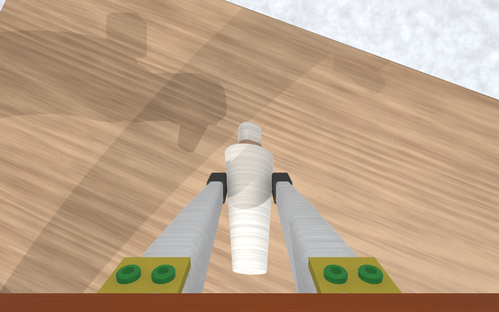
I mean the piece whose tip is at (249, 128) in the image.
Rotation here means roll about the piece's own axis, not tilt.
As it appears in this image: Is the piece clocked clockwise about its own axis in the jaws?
yes
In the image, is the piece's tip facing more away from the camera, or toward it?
away
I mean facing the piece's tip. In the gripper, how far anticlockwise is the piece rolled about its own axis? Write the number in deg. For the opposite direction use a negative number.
29
